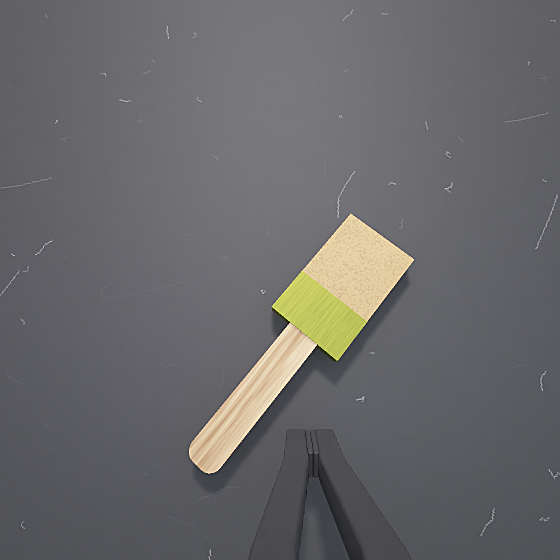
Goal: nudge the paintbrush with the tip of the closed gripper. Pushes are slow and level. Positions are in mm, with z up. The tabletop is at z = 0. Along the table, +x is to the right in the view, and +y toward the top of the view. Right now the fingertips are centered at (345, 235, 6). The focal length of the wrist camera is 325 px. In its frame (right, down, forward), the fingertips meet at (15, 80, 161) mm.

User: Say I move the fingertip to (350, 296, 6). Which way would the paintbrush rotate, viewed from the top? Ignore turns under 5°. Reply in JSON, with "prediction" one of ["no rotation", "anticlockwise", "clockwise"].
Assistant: {"prediction": "no rotation"}

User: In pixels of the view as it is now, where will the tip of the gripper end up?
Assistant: (317, 318)
